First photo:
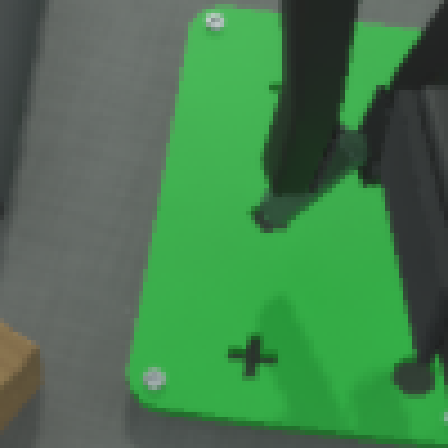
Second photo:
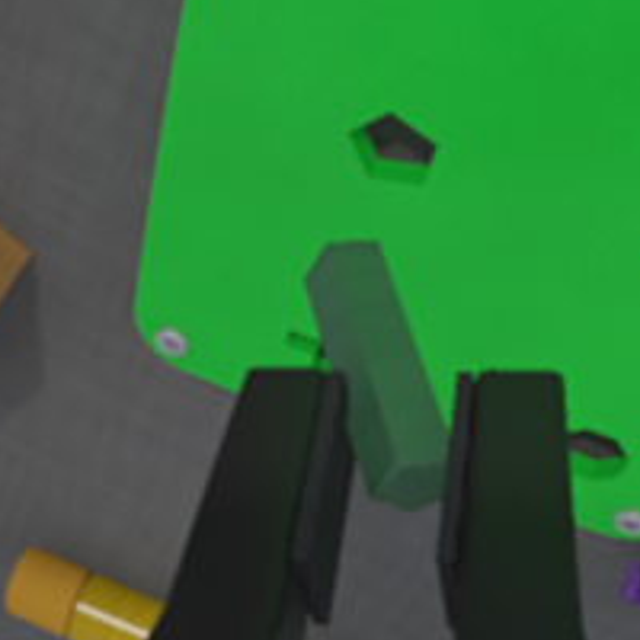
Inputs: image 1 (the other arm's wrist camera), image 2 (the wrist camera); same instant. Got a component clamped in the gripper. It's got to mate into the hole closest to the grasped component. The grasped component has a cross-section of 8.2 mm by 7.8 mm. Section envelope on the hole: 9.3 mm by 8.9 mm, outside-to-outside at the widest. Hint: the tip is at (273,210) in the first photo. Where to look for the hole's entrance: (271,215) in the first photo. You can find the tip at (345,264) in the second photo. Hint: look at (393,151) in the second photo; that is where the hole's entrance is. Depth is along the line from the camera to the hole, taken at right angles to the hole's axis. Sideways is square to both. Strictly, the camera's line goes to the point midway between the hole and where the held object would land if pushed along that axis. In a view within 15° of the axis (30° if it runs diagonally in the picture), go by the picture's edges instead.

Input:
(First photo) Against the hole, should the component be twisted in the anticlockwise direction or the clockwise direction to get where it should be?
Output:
clockwise
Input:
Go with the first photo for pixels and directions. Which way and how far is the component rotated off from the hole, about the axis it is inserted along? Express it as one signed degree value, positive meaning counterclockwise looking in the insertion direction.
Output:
+21°
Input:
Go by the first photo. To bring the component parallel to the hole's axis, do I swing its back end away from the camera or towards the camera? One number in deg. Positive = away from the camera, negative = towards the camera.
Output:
-9
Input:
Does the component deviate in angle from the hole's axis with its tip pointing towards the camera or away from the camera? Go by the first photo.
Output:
towards
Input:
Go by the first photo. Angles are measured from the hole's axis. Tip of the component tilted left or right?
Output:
Left
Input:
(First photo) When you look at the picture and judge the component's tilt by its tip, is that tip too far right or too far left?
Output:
The tip is too far left.
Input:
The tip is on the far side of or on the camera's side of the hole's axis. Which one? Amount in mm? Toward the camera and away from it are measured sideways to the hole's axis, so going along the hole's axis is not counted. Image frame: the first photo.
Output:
5.5 mm to the camera's side
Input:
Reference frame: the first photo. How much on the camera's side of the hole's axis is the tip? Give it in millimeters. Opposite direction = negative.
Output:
5.5
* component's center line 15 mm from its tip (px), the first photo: (318,173)
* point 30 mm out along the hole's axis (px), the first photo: (284,135)
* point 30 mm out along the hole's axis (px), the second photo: (288,372)
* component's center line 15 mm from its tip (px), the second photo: (384,381)
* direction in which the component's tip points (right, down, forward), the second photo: [-0.36, -0.67, 0.65]
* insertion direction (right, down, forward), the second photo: [0.17, -0.66, 0.73]
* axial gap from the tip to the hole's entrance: 11.2 mm
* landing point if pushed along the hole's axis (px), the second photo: (380,189)
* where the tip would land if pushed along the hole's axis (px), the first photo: (268,237)
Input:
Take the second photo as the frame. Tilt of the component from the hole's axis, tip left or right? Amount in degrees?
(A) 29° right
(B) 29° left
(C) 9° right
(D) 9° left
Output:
B
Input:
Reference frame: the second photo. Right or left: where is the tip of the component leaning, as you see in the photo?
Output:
left
